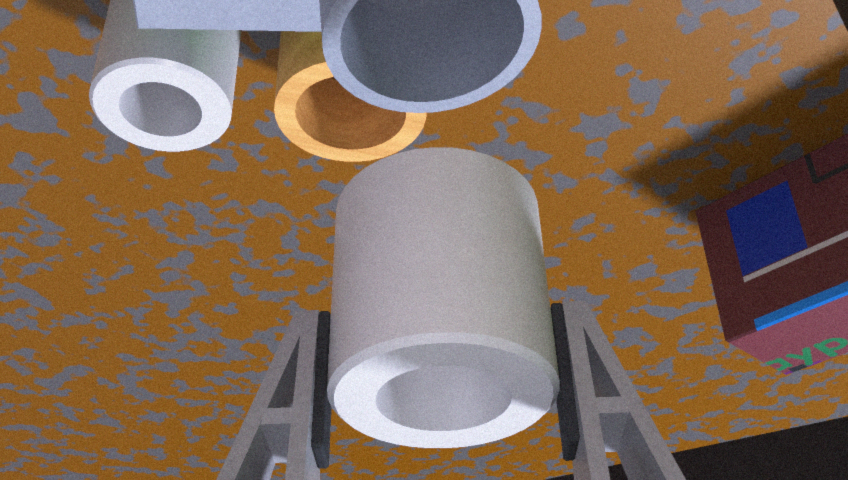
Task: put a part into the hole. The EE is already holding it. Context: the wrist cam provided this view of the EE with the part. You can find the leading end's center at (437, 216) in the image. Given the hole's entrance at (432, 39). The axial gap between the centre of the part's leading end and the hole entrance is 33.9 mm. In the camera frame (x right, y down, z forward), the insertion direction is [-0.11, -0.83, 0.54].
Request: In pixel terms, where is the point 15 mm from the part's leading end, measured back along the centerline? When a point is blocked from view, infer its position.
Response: (440, 307)

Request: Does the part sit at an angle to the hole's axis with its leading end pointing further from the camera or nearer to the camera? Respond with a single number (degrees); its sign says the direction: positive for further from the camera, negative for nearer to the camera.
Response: 5

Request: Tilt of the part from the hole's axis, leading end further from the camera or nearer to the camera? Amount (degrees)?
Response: 5° further

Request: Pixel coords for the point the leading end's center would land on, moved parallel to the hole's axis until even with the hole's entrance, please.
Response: (411, 41)

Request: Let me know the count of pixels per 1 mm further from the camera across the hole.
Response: 4.5

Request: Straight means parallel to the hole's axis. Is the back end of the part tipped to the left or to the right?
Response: left

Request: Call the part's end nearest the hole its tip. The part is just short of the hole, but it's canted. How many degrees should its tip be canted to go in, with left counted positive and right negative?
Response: +5°

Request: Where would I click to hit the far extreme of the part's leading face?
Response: (446, 275)

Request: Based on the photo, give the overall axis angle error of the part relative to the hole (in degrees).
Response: 7
